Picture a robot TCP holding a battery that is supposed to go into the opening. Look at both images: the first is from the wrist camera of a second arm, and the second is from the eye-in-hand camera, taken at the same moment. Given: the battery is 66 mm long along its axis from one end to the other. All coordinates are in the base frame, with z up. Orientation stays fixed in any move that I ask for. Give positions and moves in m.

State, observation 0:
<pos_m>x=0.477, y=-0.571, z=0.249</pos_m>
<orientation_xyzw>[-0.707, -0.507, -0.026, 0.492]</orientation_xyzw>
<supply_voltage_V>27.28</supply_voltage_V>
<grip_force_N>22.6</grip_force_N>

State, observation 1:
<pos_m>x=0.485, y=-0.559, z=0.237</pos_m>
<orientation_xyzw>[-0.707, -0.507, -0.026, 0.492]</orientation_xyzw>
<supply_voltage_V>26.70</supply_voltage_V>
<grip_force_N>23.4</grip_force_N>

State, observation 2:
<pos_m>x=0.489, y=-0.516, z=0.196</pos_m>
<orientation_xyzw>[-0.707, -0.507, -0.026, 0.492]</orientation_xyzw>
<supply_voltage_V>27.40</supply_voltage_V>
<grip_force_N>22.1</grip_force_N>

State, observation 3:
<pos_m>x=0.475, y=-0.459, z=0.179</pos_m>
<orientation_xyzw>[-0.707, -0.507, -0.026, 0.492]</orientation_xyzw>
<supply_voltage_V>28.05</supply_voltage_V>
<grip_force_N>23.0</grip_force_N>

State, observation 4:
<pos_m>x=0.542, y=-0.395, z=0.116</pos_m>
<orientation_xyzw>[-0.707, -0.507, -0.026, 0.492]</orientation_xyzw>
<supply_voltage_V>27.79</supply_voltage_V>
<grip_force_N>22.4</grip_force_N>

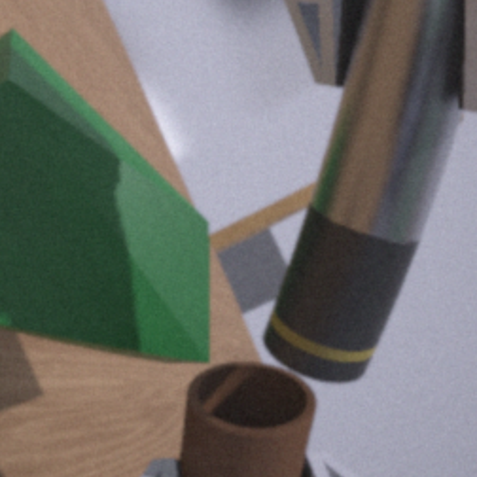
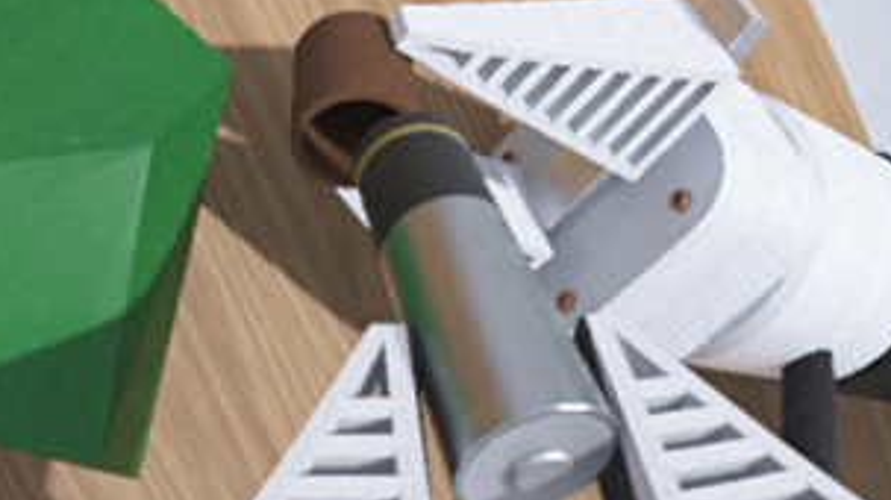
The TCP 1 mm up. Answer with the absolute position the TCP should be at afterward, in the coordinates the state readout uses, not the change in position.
x=0.542, y=-0.395, z=0.117
